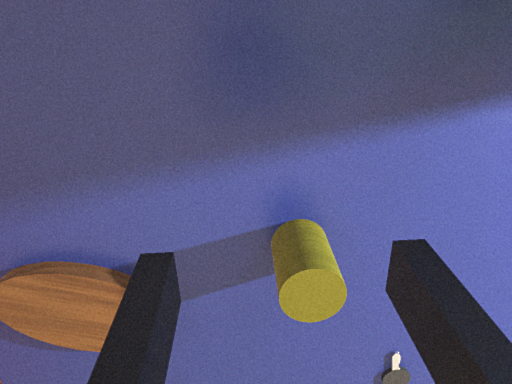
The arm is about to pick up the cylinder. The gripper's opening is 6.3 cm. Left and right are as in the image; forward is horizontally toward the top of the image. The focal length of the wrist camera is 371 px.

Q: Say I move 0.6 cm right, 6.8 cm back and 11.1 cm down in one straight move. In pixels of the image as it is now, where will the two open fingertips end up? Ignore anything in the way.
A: (222, 251) and (319, 246)

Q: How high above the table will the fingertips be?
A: 1.7 cm

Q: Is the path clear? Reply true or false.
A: false

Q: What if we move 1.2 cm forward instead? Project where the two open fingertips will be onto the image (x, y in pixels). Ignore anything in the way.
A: (173, 240) and (394, 229)

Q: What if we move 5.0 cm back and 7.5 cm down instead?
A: (206, 261) and (323, 255)
